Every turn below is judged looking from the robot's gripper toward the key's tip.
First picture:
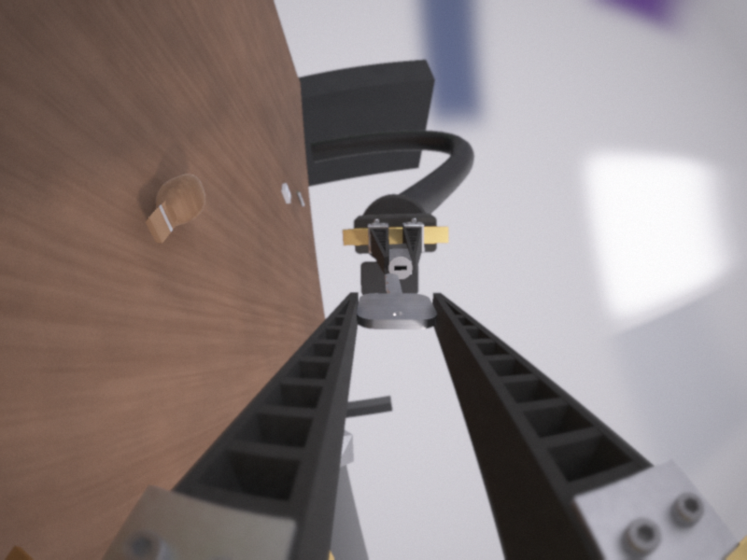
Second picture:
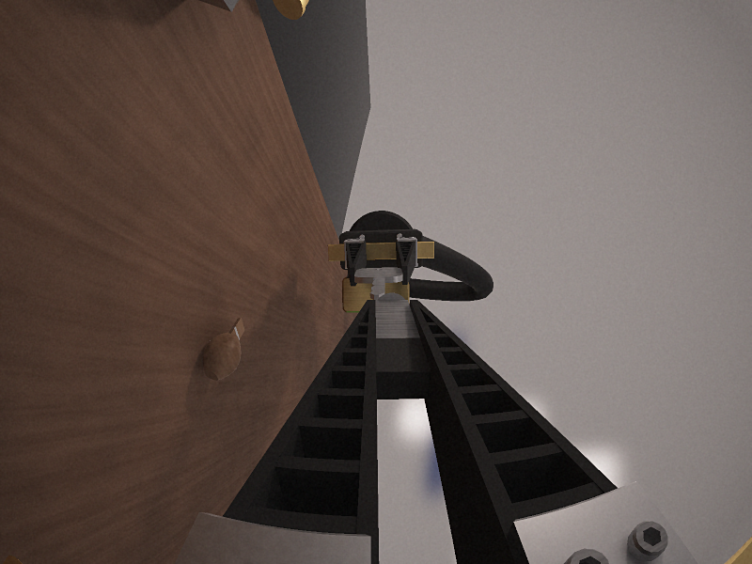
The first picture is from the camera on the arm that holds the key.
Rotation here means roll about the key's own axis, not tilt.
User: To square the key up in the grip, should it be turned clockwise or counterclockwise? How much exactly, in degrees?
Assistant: 0°
